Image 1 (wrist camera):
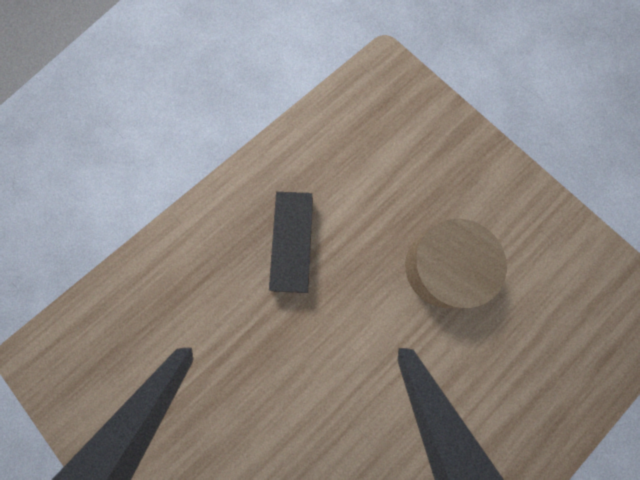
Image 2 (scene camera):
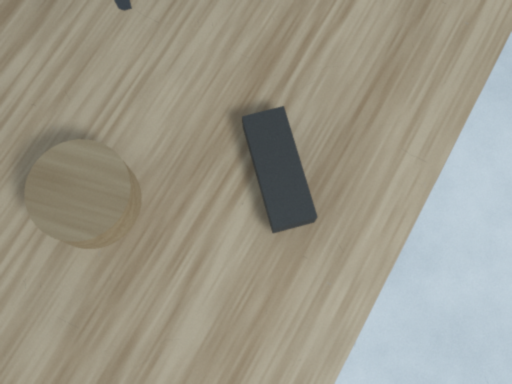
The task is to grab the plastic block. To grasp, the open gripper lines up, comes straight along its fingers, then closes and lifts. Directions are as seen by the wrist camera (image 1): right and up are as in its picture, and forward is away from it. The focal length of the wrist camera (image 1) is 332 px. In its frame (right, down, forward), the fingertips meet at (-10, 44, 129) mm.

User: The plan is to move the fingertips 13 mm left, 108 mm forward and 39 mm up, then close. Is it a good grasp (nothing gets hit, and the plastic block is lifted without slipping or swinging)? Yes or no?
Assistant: Yes
